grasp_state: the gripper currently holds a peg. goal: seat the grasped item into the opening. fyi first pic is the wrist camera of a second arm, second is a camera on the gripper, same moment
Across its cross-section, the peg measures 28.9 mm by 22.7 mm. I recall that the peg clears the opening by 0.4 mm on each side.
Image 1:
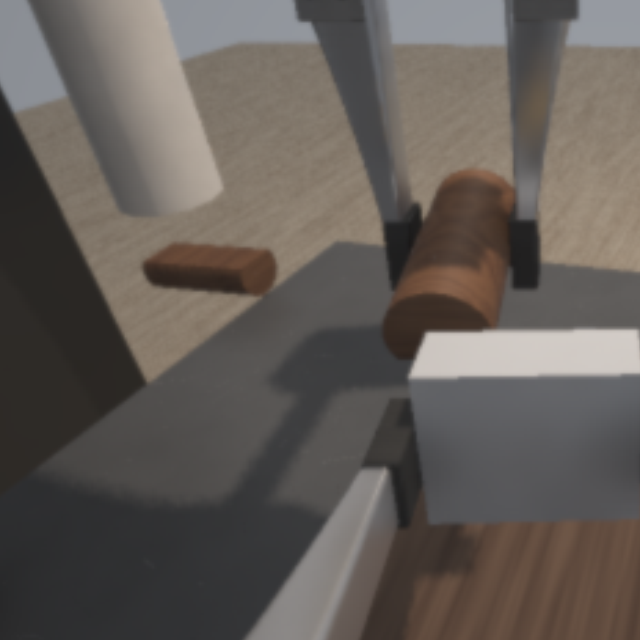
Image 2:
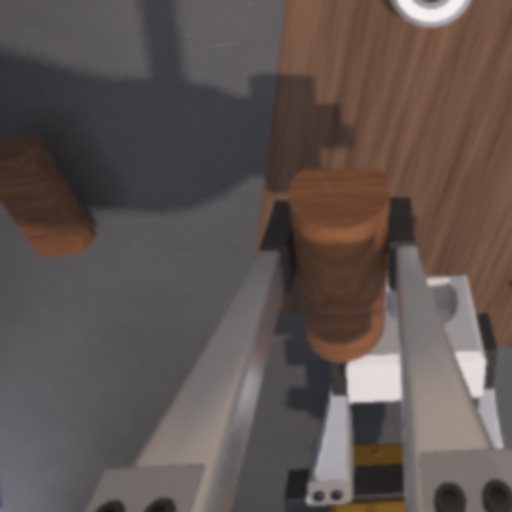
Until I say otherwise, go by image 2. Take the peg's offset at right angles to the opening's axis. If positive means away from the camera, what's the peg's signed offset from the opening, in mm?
-20.0 mm

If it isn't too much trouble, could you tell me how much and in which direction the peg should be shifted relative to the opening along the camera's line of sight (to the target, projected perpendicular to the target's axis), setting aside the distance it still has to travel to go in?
20.0 mm away from the camera

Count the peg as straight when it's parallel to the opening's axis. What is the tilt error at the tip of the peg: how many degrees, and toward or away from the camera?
11° away from the camera

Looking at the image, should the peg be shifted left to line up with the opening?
No

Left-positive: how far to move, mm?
-29.6 mm

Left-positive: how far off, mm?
29.6 mm

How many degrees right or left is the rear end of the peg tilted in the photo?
2° right.
